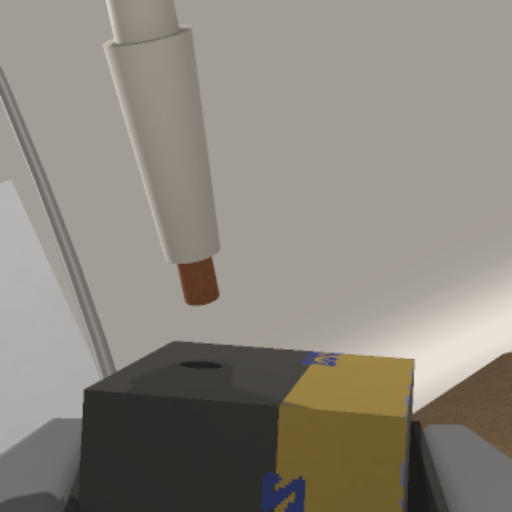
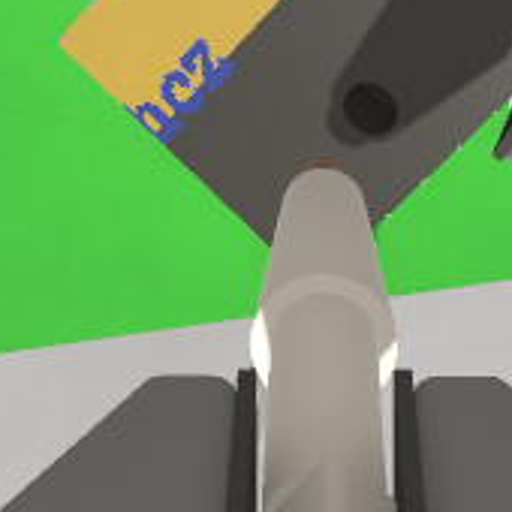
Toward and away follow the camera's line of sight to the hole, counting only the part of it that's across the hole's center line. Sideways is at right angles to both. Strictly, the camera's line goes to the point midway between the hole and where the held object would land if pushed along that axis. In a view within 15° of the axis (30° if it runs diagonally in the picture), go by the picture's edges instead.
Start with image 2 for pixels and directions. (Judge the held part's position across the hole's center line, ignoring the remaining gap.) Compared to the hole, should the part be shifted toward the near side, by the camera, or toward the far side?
Toward the near side, 3.3 mm.

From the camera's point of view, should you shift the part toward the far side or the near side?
The near side

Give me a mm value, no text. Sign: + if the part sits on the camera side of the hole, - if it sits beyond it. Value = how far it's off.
-3.3

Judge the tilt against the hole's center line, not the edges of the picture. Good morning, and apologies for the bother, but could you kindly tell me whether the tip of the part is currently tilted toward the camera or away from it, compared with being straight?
Away

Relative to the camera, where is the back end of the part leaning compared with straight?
Toward the camera

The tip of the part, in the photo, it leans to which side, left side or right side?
left
